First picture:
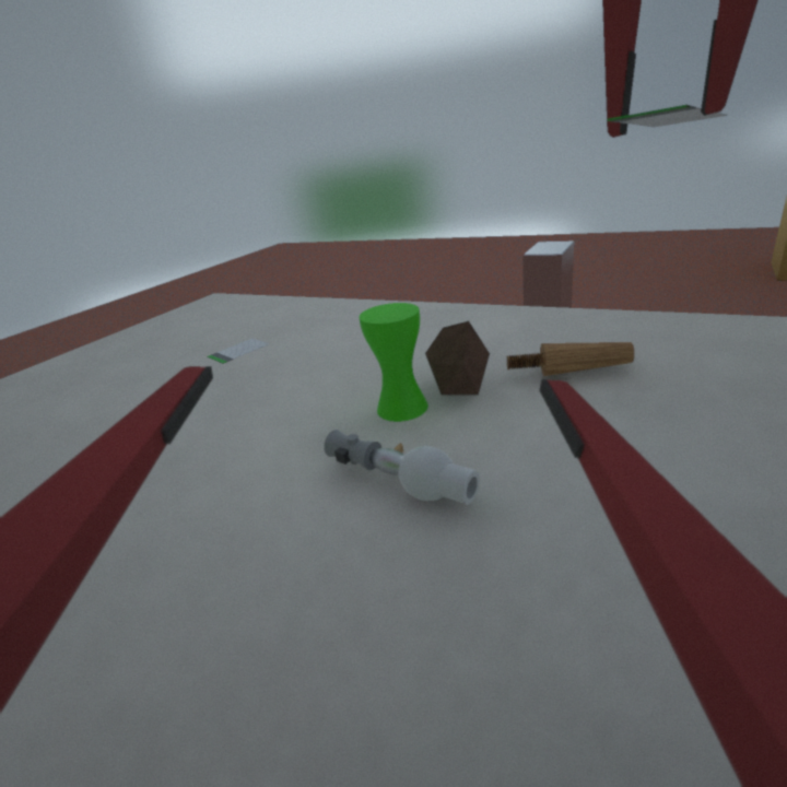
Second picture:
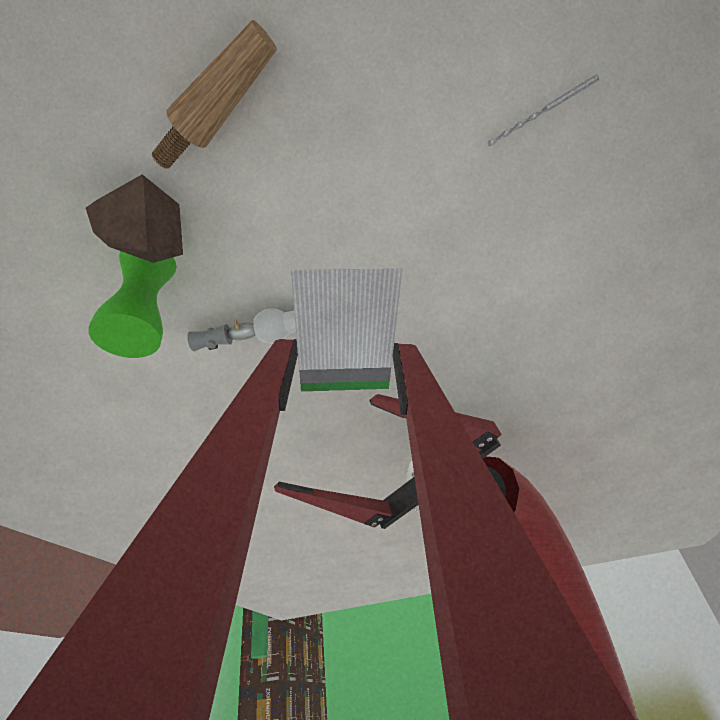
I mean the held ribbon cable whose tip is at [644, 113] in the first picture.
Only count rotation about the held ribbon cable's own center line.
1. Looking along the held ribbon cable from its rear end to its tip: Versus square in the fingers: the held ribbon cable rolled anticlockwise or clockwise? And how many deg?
Anticlockwise, 4.5 degrees
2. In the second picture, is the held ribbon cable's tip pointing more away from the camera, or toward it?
Away
